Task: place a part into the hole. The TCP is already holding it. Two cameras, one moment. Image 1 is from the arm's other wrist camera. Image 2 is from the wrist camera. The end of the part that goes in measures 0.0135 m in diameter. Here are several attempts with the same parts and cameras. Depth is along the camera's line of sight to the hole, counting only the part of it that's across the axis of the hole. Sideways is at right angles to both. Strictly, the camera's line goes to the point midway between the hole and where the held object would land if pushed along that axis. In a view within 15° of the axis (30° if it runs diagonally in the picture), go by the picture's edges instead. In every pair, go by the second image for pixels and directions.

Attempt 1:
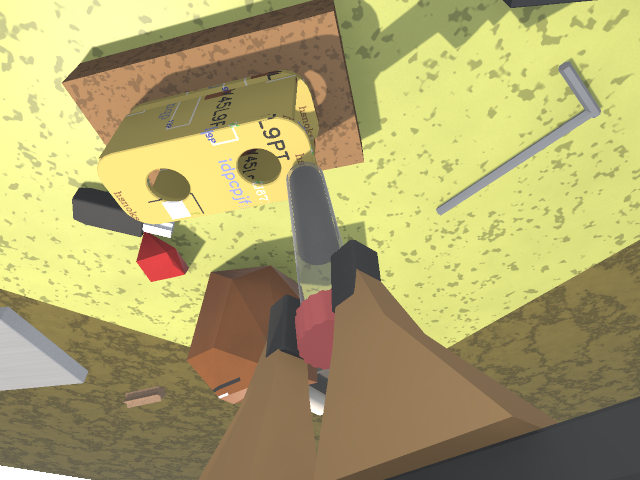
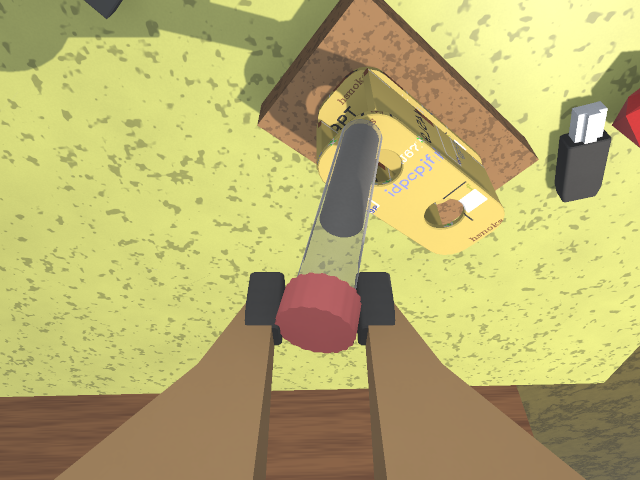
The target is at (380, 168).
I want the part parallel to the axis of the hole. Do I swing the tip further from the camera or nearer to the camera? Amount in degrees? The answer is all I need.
nearer, 2.4°
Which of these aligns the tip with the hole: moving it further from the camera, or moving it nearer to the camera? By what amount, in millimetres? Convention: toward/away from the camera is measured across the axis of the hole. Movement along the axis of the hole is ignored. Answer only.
further, 16 mm
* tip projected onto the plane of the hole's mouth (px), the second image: (361, 132)

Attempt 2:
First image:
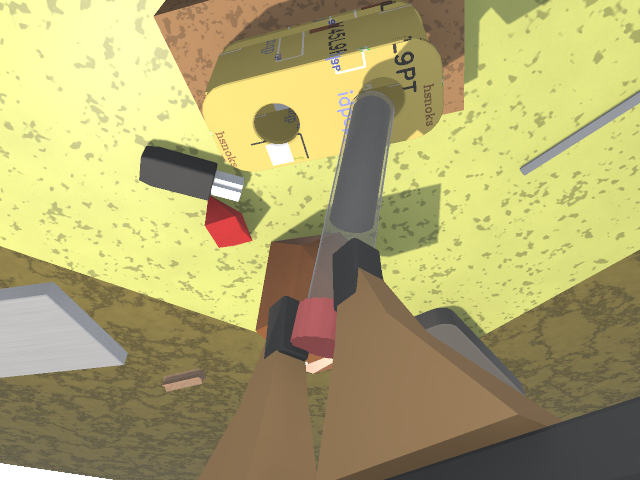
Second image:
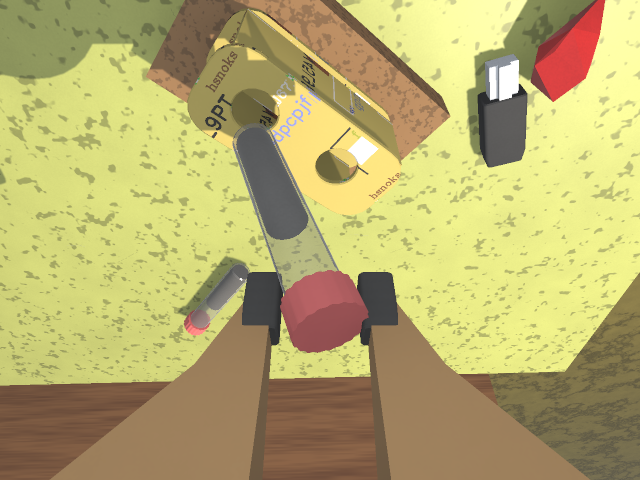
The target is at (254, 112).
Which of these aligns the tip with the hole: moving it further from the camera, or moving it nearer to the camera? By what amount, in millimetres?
nearer, 5 mm
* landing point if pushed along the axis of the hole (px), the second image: (256, 125)

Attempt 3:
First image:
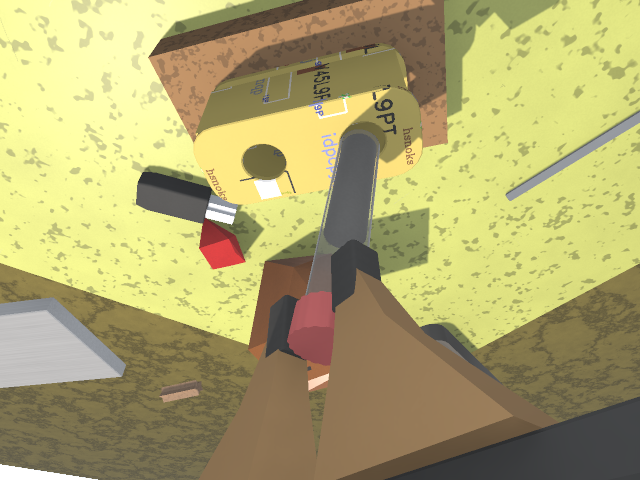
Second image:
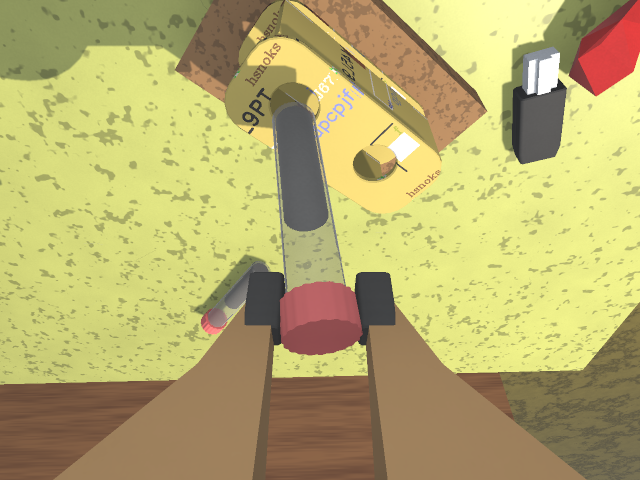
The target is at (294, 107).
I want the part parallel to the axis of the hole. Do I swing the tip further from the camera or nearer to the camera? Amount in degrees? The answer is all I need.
further, 5.5°
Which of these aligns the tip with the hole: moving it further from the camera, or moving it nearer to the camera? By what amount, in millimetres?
nearer, 2 mm
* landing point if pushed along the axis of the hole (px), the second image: (293, 113)

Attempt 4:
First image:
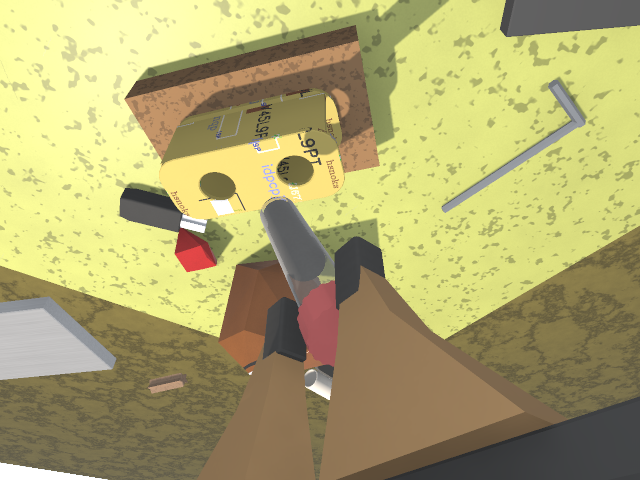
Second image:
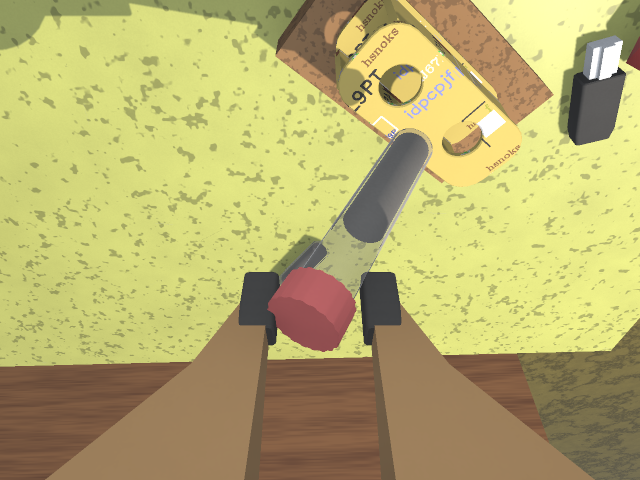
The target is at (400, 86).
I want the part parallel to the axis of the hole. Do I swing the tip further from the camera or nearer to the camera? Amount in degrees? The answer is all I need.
nearer, 11.1°
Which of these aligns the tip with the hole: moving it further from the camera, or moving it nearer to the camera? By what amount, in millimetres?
nearer, 6 mm
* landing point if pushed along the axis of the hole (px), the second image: (400, 101)
